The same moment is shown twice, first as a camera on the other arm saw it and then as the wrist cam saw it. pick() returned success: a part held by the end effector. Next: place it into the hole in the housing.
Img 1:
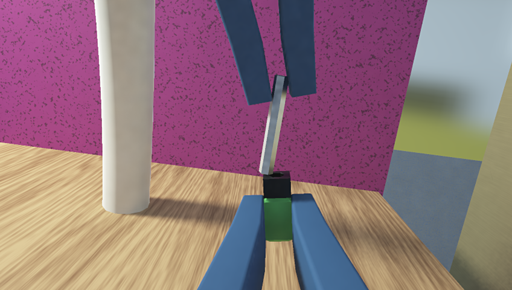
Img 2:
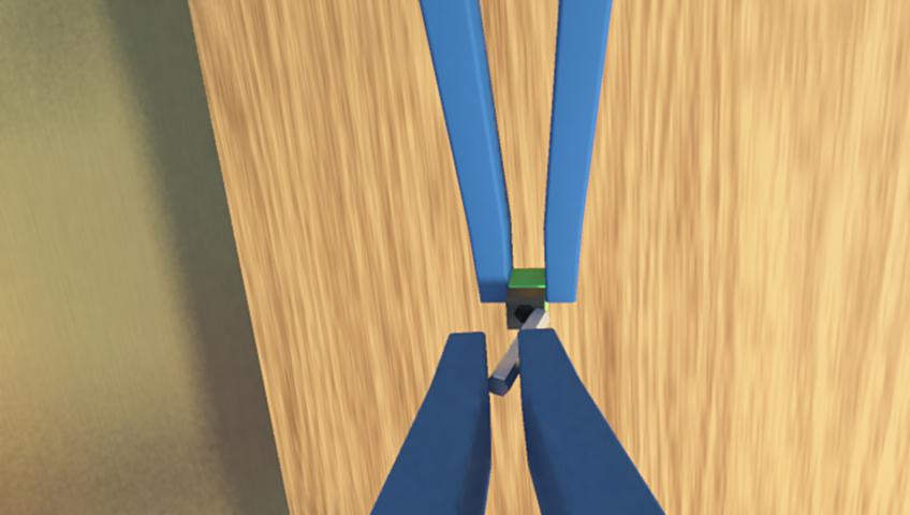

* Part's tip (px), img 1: (265, 173)
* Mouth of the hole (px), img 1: (276, 174)
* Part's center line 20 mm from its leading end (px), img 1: (275, 117)
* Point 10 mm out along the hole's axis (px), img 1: (275, 147)
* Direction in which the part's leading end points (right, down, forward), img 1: [-0.15, 0.97, 0.21]
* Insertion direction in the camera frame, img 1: [0.05, 0.98, 0.20]
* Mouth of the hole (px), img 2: (525, 314)
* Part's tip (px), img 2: (540, 316)
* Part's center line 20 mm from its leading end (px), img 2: (517, 353)
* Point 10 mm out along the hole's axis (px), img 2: (522, 331)
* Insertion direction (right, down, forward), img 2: [0.18, -0.30, 0.94]
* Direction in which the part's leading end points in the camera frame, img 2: [0.37, -0.30, 0.88]
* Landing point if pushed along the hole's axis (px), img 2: (540, 315)
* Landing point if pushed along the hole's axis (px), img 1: (265, 174)
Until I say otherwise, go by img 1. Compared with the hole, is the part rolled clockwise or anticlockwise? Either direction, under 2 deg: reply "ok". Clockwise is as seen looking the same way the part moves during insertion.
Clockwise
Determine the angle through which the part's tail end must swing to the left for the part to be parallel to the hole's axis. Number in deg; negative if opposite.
12
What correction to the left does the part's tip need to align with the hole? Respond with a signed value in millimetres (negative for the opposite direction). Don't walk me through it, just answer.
-3.8
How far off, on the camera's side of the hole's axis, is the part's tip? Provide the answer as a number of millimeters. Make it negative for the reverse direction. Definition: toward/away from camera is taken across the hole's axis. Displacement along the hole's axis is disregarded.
-0.5
